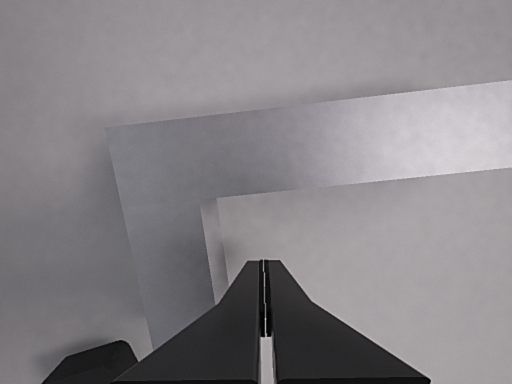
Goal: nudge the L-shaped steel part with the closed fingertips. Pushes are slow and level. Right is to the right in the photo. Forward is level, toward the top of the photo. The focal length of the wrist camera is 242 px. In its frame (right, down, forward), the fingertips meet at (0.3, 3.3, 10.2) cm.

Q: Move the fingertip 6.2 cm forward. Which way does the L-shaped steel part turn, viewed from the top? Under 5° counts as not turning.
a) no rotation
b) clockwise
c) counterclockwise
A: a
